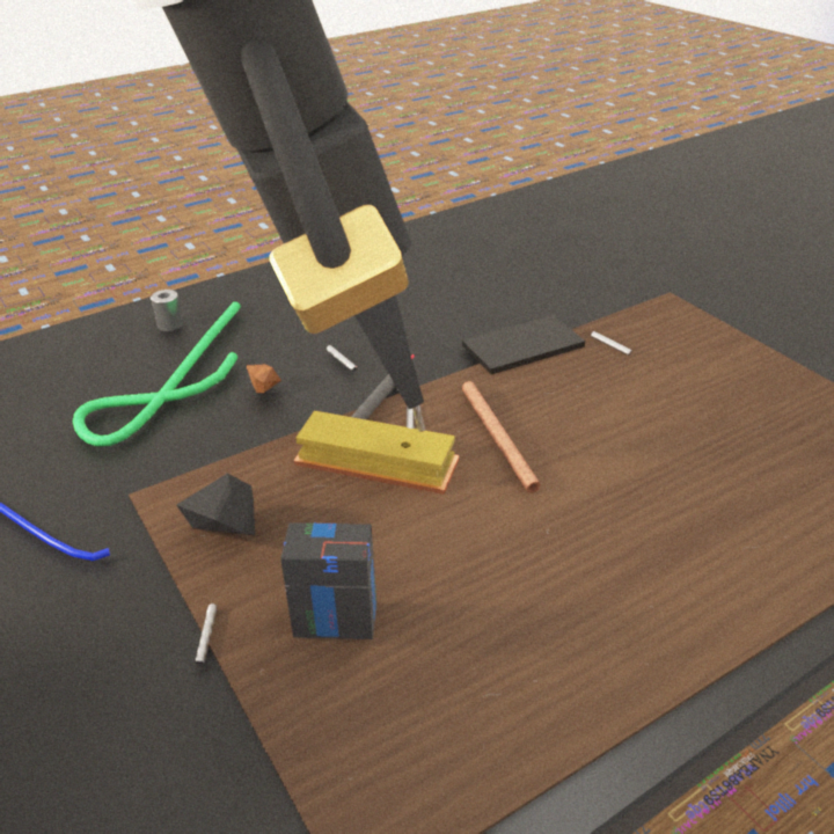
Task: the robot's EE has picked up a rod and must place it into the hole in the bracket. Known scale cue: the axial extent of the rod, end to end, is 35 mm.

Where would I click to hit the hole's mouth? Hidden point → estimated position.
(405, 444)
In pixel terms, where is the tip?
(421, 430)
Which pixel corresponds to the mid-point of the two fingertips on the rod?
(413, 401)
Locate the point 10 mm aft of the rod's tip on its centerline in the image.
(418, 416)
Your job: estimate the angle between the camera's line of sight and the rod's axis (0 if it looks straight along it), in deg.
56
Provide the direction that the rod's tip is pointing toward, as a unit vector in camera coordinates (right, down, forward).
[0.21, 0.82, 0.54]
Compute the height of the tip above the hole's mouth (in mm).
11
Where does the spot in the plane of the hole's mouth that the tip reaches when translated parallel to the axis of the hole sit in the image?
(422, 444)
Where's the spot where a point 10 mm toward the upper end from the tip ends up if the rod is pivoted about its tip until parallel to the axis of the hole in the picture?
(421, 416)
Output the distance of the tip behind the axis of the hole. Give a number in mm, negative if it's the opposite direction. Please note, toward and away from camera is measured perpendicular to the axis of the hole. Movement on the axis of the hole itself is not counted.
0
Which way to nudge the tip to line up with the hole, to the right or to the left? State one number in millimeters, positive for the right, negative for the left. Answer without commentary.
-10
